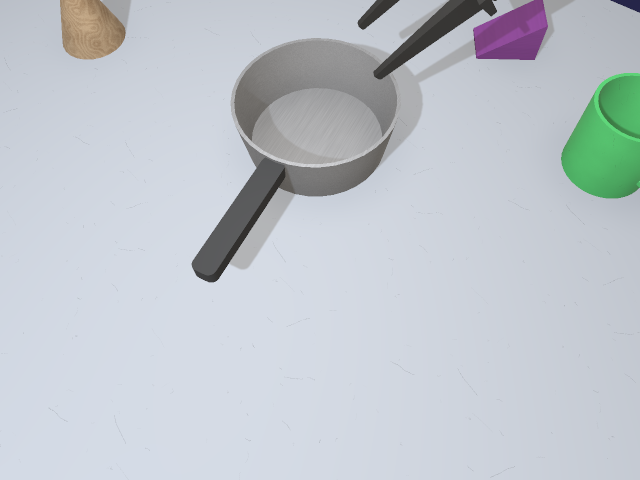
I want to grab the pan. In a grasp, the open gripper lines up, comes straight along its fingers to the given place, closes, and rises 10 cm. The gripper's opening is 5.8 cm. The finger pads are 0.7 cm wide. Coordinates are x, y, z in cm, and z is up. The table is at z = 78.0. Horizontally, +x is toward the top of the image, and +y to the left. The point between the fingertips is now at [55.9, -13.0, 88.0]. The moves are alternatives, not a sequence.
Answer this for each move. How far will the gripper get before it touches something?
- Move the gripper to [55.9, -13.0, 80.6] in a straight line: About 4.5 cm
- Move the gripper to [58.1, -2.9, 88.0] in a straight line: All the way
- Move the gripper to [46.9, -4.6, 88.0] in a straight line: All the way
